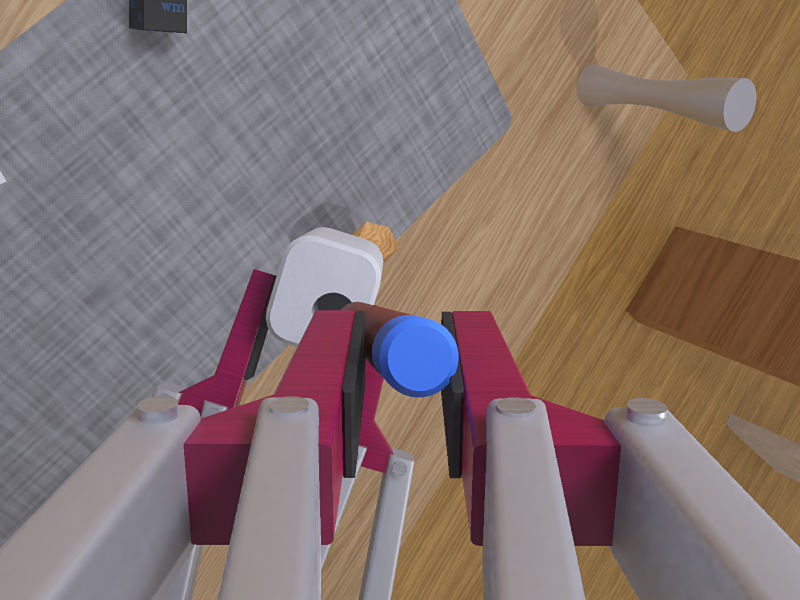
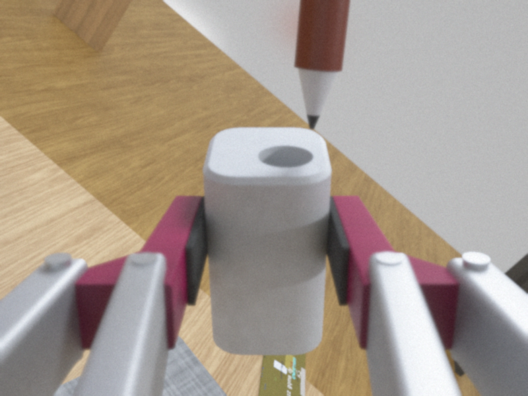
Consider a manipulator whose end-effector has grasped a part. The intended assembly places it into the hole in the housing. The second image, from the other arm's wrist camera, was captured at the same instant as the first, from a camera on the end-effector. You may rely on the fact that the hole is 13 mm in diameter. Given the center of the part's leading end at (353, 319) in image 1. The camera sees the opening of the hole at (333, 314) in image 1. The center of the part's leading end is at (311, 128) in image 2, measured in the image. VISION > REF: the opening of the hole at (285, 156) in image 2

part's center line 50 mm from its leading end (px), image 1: (368, 328)
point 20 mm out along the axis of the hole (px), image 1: (328, 326)
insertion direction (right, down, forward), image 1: [-0.01, -0.13, 0.99]
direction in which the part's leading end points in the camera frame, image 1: [-0.13, -0.02, 0.99]
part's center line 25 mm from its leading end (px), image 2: (323, 15)
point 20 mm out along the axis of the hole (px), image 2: (286, 71)
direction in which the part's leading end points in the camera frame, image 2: [-0.08, 0.94, 0.33]
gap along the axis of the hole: 6 mm
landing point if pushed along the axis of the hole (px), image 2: (310, 153)
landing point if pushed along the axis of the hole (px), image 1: (354, 316)
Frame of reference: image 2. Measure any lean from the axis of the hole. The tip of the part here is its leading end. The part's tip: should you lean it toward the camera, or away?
away
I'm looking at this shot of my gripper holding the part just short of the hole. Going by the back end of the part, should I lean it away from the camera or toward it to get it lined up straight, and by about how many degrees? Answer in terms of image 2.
Toward the camera, 9°
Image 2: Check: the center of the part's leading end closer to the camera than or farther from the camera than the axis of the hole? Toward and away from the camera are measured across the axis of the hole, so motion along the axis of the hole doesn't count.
farther
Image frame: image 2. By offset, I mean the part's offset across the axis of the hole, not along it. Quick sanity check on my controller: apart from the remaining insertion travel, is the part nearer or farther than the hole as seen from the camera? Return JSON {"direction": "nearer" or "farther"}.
{"direction": "farther"}
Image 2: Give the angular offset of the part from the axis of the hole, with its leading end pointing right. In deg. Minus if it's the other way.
-4
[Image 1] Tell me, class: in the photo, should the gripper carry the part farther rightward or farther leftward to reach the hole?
It should carry it farther leftward.
